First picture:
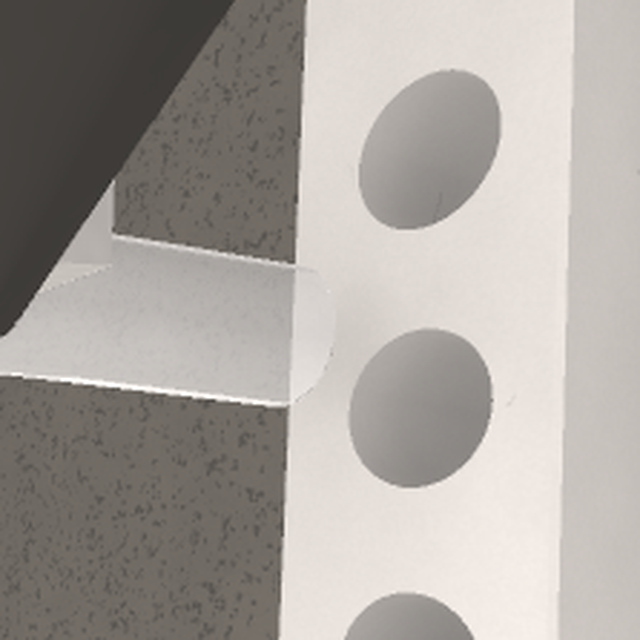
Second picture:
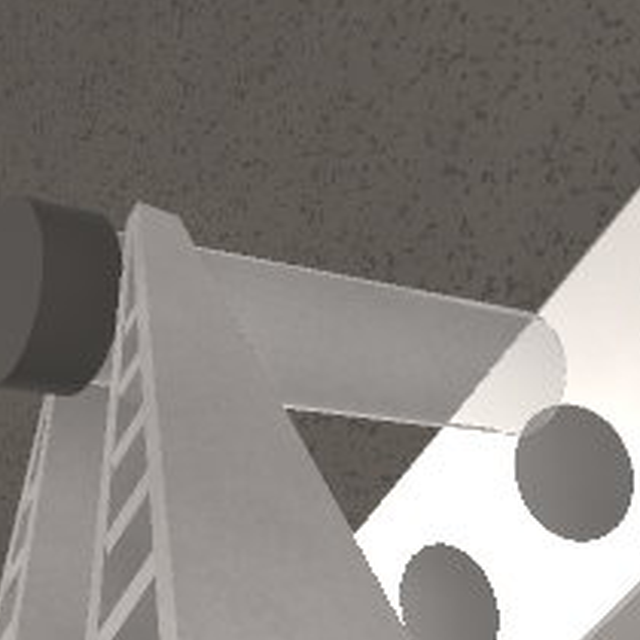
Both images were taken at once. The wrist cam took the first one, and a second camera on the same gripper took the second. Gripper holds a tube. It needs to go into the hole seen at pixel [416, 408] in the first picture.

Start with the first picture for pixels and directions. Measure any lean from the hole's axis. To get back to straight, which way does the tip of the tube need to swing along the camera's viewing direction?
Away from the camera
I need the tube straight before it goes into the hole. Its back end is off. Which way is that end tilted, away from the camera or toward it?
Away from the camera.
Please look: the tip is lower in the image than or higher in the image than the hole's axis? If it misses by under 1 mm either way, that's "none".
Higher
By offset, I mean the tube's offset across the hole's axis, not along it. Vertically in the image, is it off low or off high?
High
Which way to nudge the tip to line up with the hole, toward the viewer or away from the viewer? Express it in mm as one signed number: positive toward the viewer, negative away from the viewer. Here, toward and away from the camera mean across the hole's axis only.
15.9
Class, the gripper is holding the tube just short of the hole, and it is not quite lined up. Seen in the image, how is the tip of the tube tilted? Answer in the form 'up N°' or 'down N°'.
up 4°
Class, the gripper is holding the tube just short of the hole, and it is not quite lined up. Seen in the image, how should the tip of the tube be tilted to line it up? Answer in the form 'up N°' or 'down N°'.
down 4°
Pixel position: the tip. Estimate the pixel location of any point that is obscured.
[292, 337]
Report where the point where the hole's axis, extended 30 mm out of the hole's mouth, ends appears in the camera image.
[270, 378]
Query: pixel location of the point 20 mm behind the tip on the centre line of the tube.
[178, 321]
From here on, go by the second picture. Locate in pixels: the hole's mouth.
[571, 472]
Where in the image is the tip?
[520, 373]
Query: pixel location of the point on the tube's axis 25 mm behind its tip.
[409, 355]
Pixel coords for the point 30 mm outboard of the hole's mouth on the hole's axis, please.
[463, 484]
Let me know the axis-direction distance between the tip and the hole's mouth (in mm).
11.1 mm
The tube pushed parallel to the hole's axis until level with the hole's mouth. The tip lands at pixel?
[557, 372]
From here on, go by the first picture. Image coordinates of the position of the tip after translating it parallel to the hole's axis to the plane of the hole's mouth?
[341, 349]
